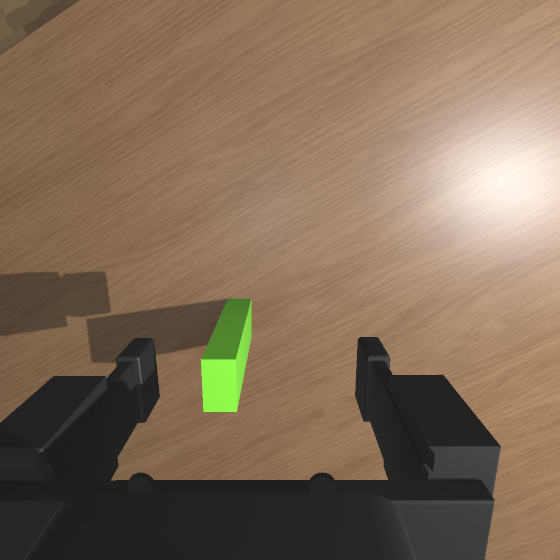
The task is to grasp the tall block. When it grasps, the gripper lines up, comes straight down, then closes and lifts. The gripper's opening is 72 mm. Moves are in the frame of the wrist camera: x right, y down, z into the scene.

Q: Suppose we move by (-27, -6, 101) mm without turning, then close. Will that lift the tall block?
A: Yes
